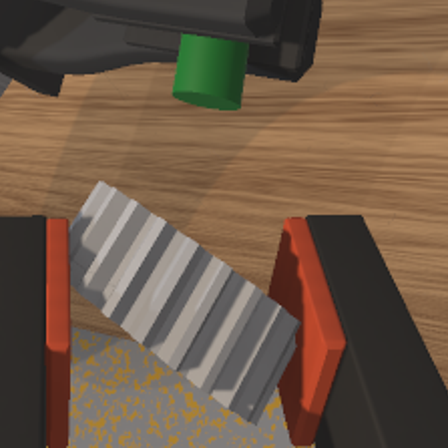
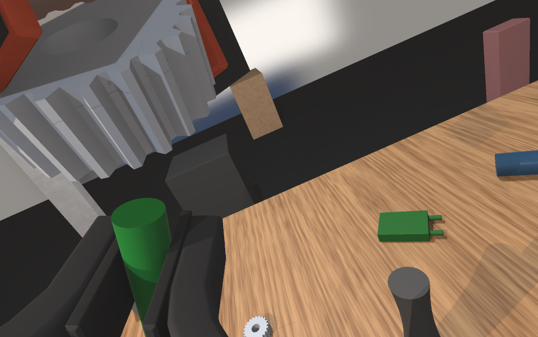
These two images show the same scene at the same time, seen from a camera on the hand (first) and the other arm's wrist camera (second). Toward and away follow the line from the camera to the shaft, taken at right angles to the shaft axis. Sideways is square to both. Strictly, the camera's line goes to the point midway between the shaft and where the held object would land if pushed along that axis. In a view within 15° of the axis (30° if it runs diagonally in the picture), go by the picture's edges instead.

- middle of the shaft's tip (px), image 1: [205, 101]
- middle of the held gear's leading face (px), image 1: [196, 251]
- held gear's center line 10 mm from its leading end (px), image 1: [148, 335]
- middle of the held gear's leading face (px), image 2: [124, 108]
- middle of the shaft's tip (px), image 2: [138, 211]
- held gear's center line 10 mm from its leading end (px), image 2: [82, 37]
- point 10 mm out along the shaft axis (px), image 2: [125, 155]
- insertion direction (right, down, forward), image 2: [-0.01, 0.88, 0.47]
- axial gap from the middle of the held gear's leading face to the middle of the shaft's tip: 16.6 mm
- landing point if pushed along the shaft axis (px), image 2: [146, 206]
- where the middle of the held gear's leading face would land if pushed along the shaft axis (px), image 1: [218, 104]
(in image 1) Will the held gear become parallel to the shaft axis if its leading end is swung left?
yes
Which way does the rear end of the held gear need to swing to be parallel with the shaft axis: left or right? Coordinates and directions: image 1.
right
